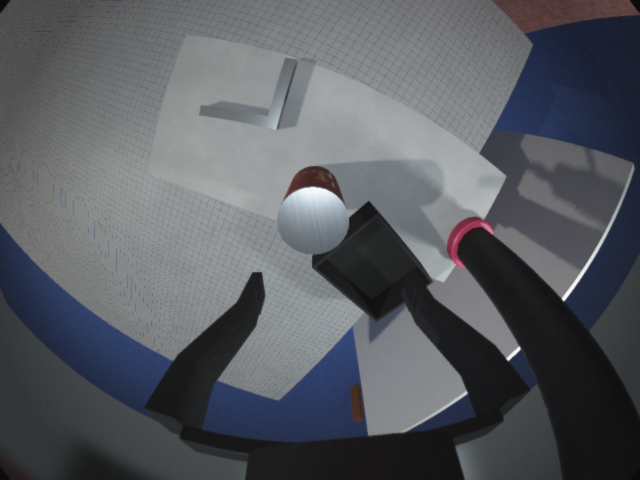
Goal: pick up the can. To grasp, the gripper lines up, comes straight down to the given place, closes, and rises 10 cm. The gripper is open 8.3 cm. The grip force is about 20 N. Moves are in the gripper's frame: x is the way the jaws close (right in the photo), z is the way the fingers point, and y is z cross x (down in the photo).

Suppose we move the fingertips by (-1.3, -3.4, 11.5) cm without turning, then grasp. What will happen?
It slips out as the fingers close.

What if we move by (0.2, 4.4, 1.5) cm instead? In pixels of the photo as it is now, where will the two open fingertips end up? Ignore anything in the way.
(277, 319) and (388, 317)

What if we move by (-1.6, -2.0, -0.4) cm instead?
(229, 258) and (384, 258)
